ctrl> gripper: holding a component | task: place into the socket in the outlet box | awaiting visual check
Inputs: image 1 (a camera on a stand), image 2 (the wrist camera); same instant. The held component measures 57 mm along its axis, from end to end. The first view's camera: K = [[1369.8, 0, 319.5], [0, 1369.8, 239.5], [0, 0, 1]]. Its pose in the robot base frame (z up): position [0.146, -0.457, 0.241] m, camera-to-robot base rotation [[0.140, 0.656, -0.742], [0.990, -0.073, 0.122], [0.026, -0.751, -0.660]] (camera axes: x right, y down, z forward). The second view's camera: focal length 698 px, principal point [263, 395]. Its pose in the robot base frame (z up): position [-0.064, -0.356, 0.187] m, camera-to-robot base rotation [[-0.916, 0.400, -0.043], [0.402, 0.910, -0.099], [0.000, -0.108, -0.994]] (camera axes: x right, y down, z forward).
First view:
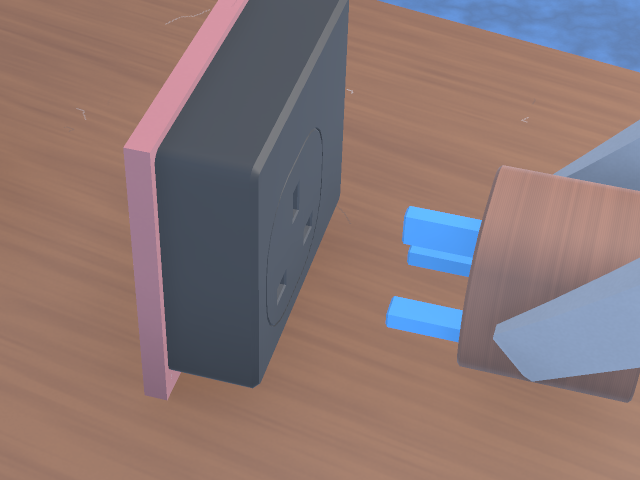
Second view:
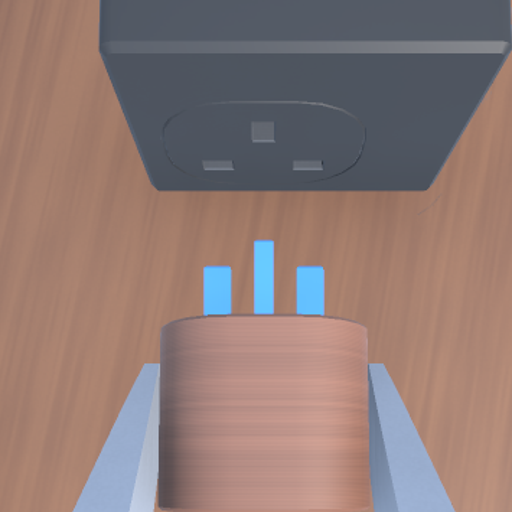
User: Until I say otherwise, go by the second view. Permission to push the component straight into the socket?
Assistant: Yes. It's lined up and straight, so push it straight in.
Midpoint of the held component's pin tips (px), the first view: [402, 249]
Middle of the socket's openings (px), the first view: [295, 226]
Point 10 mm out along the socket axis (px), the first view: [337, 235]
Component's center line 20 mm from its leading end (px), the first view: [488, 266]
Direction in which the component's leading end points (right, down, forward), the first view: [-0.96, -0.20, 0.18]
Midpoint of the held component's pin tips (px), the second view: [263, 255]
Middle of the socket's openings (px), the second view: [263, 147]
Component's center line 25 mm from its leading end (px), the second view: [263, 364]
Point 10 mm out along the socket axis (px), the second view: [263, 189]
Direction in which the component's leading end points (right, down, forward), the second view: [0.00, -0.99, 0.11]
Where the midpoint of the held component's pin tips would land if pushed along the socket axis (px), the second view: [263, 148]
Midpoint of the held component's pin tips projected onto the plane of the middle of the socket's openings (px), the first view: [295, 227]

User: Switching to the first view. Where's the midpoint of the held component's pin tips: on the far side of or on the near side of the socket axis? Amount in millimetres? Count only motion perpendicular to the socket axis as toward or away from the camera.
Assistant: 0.2 mm to the far side
